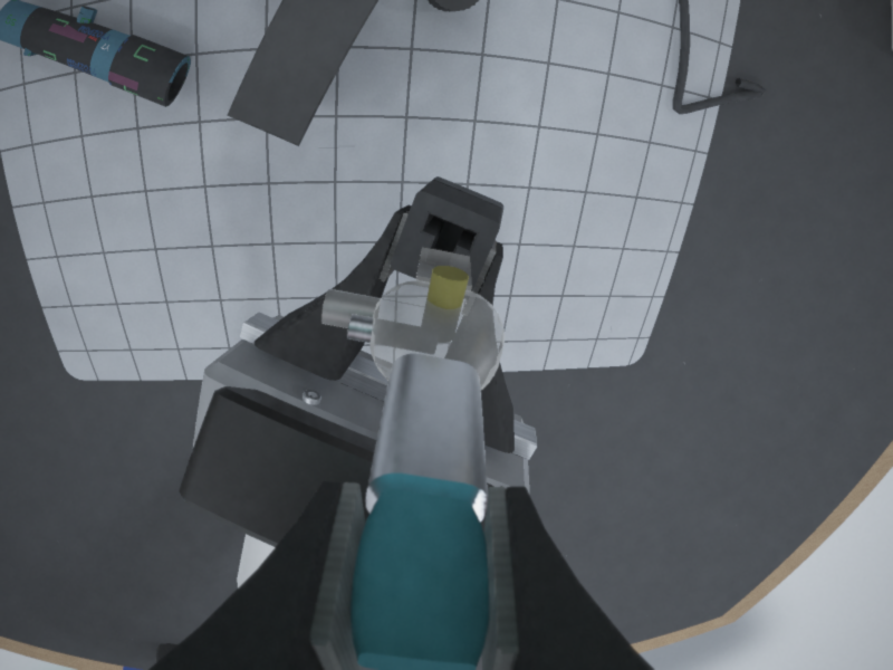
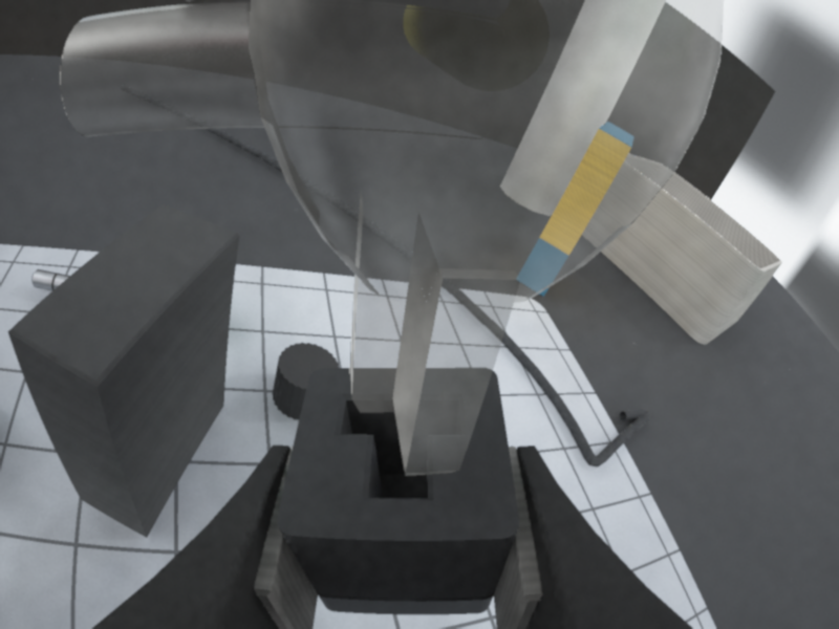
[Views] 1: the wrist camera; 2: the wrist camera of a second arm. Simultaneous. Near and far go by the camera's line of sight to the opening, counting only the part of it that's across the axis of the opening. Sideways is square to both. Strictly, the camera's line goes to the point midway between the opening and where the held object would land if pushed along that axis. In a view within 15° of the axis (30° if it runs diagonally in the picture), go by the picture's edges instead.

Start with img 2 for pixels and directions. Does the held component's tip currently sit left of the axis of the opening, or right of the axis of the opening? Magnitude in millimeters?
Right, 2 mm
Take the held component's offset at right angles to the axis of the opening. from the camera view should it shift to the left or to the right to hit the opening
to the left
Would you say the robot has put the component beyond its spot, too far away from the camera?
No
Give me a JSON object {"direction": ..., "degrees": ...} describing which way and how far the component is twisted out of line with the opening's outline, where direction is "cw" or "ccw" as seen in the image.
{"direction": "ccw", "degrees": 9}
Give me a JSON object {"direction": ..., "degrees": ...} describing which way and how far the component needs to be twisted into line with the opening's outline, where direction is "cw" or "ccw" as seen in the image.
{"direction": "cw", "degrees": 9}
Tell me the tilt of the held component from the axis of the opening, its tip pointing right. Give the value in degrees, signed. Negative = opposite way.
-8
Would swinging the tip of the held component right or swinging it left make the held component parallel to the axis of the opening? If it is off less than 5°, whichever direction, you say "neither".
Right
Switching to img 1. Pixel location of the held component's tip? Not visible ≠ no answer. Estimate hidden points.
(441, 271)
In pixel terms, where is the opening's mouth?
(443, 246)
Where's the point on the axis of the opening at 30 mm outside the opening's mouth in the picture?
(417, 293)
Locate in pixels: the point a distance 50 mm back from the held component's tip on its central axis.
(432, 408)
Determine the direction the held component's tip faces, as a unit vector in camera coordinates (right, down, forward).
[0.02, -0.49, 0.87]
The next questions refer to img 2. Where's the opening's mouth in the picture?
(399, 442)
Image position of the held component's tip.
(418, 427)
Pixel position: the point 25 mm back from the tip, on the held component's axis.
(481, 105)
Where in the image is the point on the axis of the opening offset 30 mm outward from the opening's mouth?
(380, 117)
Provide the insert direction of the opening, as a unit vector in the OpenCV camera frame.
[0.01, 0.80, 0.61]
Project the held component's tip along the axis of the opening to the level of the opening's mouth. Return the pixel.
(419, 472)
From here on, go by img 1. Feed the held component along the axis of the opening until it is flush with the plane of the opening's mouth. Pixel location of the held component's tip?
(445, 262)
